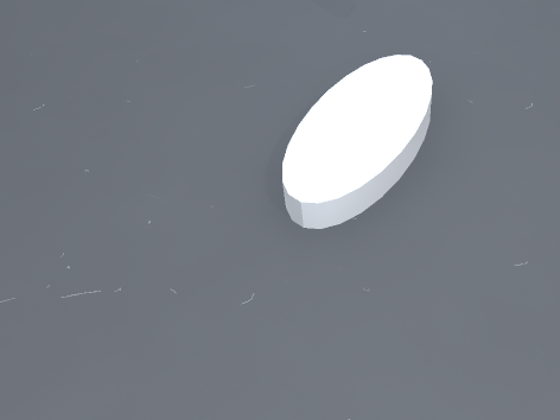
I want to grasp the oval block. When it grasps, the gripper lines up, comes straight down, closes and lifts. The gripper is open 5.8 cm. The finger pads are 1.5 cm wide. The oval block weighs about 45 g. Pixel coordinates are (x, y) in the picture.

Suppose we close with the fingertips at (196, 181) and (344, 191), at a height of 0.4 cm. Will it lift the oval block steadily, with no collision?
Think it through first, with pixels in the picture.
Way in: a finger hits the oval block at (347, 162).
Answer: No.
